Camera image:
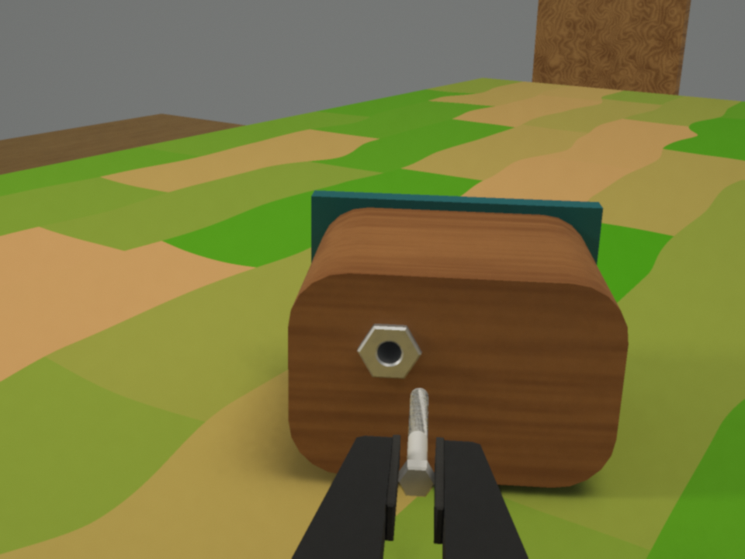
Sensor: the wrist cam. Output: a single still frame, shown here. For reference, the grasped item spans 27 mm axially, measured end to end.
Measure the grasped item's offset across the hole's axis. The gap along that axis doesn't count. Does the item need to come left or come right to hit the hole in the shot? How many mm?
Left, 6 mm
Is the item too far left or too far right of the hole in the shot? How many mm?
Right, 6 mm
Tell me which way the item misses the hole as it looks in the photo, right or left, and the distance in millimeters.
Right, 6 millimeters
